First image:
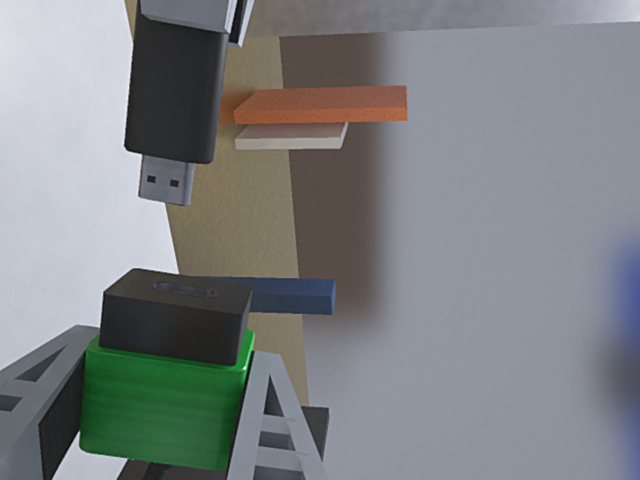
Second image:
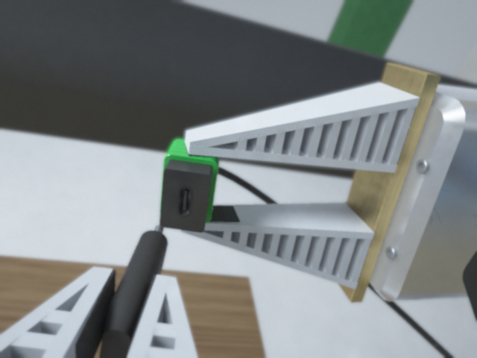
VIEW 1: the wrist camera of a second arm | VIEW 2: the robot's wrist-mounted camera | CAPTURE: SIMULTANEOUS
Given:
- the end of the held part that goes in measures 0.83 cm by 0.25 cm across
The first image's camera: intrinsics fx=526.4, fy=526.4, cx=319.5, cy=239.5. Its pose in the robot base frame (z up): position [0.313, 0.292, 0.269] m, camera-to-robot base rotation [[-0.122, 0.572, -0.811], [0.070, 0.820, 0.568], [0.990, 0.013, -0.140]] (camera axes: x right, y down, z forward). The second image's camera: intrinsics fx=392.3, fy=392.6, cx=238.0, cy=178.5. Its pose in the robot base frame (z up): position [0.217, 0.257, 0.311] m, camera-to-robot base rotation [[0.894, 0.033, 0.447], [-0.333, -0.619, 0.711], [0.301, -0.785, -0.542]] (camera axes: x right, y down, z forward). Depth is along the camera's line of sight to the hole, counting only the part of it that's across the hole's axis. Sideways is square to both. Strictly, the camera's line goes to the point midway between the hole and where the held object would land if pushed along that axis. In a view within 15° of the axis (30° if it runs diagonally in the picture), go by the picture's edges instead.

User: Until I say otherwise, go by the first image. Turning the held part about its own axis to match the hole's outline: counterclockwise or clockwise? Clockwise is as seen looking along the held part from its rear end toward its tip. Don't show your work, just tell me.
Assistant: counterclockwise

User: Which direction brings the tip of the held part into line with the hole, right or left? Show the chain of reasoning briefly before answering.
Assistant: Tip at (163, 201), hole at (184, 289)
Gap along the axis ≈ 11.9 mm
Pushed straight in, it lands at (155, 273)
Its miss has a component of 29.7 px left
Scale that way ≈ 6.63 px/mm
Offset = 29.7 / 6.63 = 4.5 mm
So: right

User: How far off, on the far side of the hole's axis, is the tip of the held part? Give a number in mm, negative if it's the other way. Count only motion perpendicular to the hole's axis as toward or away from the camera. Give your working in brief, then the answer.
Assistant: The first image: tip at (163, 201), hole at (184, 289)
The second image: tip at (157, 237), hole at (184, 201)
Let g be the gap along the axis, d the offset away from the first image's camera, and s the offset to the right in the first image
s ≈ -4.5 mm
In the first image it looks 13.3 mm out along the axis: 0.95 g + 0.32 d + 0.01 s = 13.3
In the second image it looks -4.3 mm across the axis (right is positive): -0.93 d - 0.38 s = -4.3
Solving: g = 11.9 mm, d = 6.5 mm
So: 6.5

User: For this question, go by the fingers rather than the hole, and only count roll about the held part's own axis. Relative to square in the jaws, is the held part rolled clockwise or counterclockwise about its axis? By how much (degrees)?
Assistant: 7° clockwise
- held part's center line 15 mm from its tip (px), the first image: (174, 104)
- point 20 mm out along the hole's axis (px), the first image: (199, 157)
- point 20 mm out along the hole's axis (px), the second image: (173, 237)
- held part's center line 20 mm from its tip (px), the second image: (139, 283)
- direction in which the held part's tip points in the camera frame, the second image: [0.01, -0.40, 0.92]
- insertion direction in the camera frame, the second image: [0.01, -0.40, 0.92]
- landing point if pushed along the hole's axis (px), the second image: (165, 216)

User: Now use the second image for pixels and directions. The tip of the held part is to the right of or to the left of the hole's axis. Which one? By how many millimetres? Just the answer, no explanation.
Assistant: 4.0 mm left

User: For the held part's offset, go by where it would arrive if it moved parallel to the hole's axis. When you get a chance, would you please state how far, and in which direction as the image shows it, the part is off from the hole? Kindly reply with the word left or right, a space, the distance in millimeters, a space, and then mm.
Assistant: left 4.0 mm

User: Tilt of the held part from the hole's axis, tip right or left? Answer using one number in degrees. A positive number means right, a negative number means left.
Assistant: 0
